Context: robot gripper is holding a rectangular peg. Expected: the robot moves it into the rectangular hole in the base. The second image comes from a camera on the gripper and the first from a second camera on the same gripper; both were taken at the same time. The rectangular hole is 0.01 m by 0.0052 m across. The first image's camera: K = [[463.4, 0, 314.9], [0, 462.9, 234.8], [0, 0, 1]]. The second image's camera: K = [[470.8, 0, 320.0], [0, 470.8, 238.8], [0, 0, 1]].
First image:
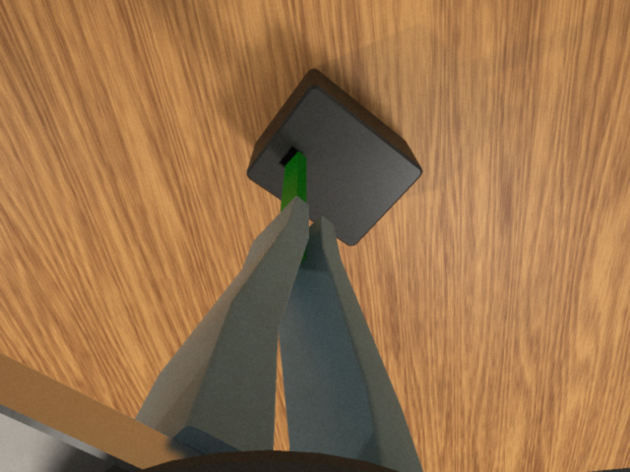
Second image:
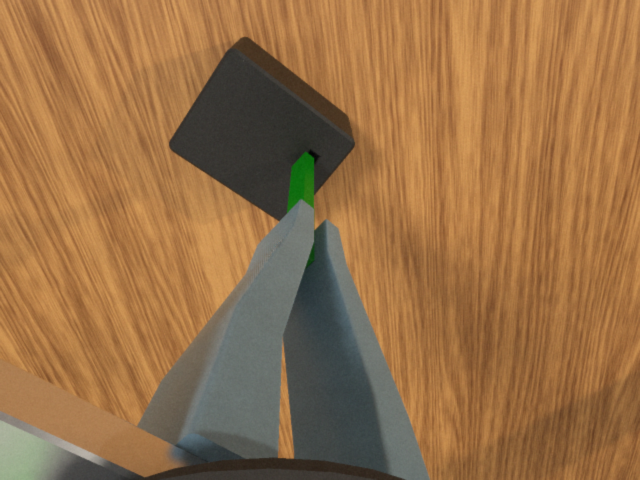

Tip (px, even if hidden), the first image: (295, 161)
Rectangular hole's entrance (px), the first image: (290, 158)
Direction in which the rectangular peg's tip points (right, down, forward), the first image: [-0.02, -0.49, 0.87]
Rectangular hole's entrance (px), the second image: (308, 162)
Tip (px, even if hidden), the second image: (302, 162)
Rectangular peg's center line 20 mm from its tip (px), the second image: (301, 179)
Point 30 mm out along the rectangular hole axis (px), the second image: (307, 188)
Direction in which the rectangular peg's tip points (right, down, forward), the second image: [-0.02, -0.49, 0.87]
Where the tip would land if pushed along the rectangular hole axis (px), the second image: (302, 160)
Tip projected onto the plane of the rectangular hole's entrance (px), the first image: (296, 160)

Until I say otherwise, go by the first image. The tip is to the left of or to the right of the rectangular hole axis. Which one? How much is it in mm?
2.6 mm right

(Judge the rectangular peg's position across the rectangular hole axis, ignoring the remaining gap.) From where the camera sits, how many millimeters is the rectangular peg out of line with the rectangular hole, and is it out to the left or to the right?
2.6 mm, to the right

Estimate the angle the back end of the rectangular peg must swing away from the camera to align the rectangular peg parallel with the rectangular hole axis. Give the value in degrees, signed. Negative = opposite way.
0

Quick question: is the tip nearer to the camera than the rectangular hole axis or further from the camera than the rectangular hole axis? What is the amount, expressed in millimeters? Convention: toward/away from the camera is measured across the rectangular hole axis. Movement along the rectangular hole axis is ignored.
0.6 mm further

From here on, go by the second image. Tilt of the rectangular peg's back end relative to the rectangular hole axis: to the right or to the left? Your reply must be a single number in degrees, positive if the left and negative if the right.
0
